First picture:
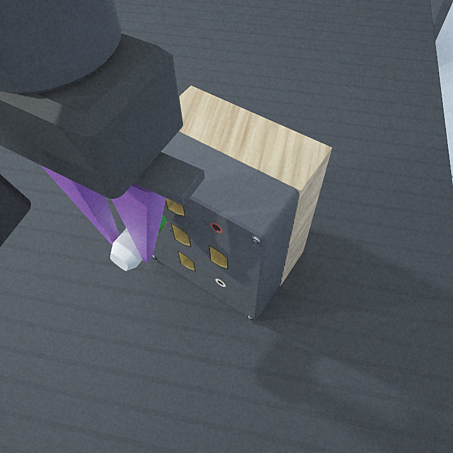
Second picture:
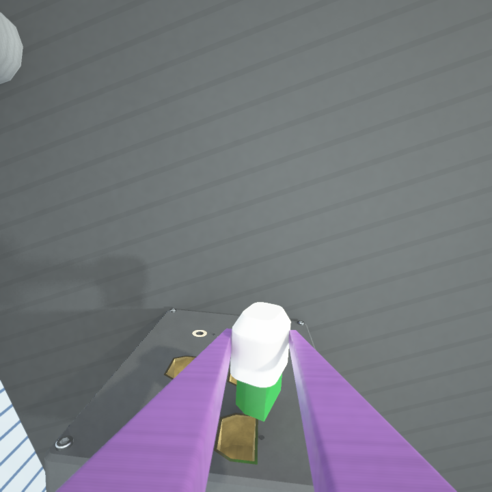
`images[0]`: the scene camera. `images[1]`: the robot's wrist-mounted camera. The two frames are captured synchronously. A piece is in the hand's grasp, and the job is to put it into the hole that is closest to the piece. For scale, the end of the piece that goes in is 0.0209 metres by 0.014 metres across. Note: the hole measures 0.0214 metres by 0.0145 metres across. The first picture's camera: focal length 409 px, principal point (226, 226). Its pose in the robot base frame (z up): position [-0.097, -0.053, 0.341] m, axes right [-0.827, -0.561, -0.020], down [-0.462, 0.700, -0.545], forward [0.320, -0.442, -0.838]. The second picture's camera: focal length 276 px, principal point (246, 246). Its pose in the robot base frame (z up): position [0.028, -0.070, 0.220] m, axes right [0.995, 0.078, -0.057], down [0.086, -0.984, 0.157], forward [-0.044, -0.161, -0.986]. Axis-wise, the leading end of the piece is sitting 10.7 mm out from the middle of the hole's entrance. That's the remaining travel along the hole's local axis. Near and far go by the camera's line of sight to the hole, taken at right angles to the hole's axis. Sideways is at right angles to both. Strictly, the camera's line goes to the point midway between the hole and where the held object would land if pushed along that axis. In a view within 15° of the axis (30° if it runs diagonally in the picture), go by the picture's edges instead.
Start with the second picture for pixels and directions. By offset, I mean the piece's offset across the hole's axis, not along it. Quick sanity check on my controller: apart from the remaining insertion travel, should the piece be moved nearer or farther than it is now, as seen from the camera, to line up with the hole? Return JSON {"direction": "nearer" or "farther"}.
{"direction": "nearer"}
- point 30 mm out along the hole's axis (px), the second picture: (242, 368)
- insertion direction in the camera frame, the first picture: [0.56, -0.70, 0.44]
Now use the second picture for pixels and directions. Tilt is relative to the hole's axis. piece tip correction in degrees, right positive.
-2
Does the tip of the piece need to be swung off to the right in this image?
No.
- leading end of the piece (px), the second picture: (257, 399)
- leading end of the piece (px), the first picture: (157, 217)
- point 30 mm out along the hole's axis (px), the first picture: (145, 236)
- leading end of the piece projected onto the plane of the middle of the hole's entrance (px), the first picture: (167, 206)
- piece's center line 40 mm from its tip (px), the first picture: (119, 261)
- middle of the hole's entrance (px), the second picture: (237, 435)
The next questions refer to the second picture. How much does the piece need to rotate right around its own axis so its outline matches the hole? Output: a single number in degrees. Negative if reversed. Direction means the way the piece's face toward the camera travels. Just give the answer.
22
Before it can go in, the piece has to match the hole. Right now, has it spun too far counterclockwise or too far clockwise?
clockwise
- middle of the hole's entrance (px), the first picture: (174, 204)
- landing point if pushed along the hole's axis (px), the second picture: (255, 421)
